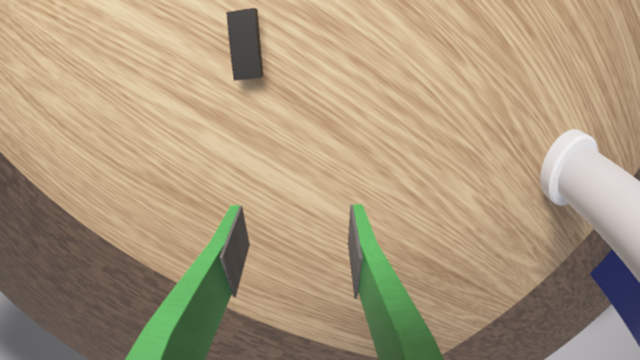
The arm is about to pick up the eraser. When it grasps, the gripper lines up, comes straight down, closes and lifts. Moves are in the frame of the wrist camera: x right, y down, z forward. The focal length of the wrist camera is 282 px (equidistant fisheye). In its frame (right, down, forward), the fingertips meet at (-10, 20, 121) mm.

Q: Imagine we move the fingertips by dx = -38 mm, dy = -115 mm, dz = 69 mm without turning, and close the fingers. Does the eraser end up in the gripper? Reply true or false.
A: true
